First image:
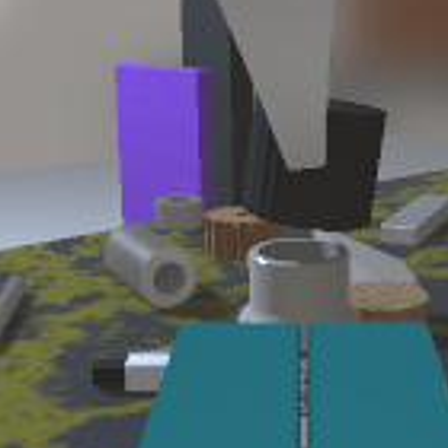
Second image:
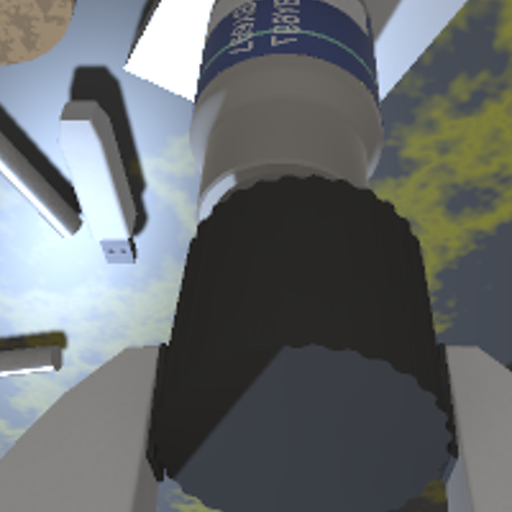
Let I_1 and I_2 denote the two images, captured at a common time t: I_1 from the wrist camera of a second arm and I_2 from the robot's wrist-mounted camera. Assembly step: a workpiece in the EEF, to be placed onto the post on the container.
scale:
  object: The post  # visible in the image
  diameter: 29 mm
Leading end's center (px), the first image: [305, 214]
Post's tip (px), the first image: [299, 250]
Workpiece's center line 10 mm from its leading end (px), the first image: [310, 179]
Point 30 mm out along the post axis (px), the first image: [298, 147]
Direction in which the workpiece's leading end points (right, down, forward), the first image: [-0.13, 0.97, 0.18]
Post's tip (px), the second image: [283, 225]
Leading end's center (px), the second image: [304, 270]
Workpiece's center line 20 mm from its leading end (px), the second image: [302, 372]
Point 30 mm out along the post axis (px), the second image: [278, 383]
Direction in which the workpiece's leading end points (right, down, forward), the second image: [0.02, -0.60, 0.80]
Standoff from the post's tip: 11.5 mm
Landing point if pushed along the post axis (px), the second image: [305, 216]
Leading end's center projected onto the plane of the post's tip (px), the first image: [306, 253]
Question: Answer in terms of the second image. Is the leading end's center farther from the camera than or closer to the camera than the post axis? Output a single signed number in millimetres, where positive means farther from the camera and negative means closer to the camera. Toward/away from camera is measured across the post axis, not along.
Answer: -2.2
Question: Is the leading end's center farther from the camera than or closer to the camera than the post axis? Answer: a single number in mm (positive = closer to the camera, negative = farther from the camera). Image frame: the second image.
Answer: 2.2
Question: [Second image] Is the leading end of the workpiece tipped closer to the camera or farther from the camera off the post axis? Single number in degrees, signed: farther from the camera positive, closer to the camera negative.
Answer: 8
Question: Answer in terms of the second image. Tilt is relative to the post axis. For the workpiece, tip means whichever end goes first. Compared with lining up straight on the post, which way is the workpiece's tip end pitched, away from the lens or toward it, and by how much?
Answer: Away from the lens, 8°
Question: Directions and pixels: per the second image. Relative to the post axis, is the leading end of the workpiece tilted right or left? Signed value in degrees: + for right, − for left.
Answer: 1
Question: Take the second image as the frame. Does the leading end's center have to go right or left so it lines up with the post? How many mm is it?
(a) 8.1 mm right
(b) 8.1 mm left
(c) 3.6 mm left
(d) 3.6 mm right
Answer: c
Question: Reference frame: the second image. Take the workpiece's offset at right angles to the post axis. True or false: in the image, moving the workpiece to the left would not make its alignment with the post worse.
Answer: True
